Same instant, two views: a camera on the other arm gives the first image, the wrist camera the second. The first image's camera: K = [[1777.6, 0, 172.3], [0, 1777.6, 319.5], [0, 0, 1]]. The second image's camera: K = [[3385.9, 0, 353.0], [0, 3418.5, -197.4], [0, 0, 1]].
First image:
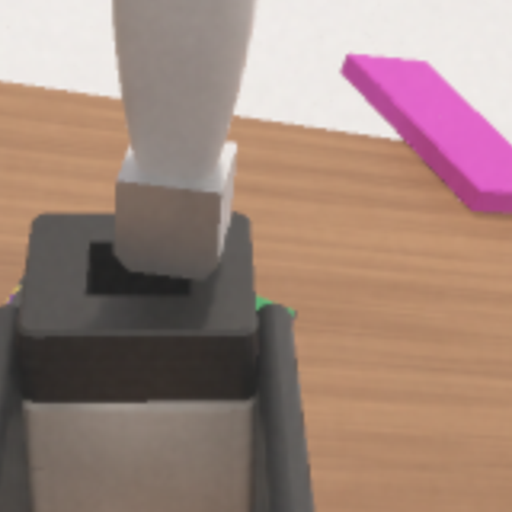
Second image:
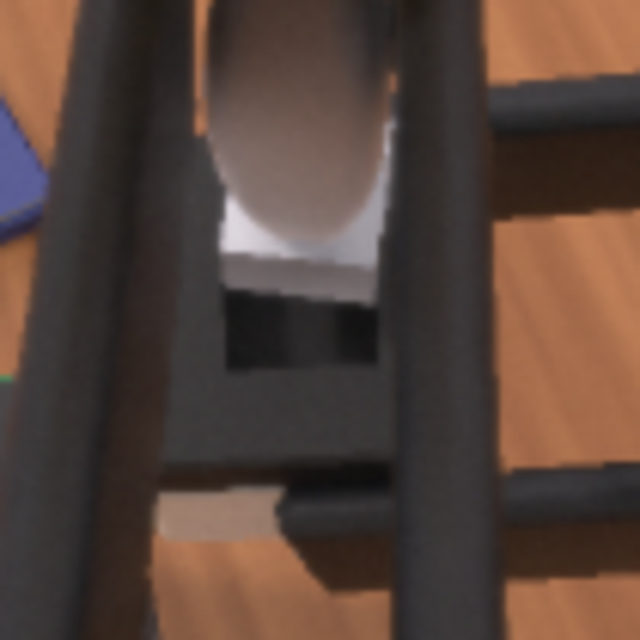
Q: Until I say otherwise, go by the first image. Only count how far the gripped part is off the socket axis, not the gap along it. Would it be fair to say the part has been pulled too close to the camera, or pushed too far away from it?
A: pulled
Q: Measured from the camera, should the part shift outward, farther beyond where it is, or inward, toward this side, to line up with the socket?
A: Outward
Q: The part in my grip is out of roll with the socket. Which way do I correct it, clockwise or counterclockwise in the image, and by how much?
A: Counterclockwise, by 9°.
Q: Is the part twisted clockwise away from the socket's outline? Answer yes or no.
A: Yes
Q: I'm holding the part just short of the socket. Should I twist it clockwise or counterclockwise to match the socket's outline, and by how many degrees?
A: Counterclockwise, 9 degrees.
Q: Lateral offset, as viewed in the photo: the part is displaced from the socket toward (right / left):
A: Right
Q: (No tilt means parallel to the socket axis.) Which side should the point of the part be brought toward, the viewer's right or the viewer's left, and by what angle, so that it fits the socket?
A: The viewer's right, 3°
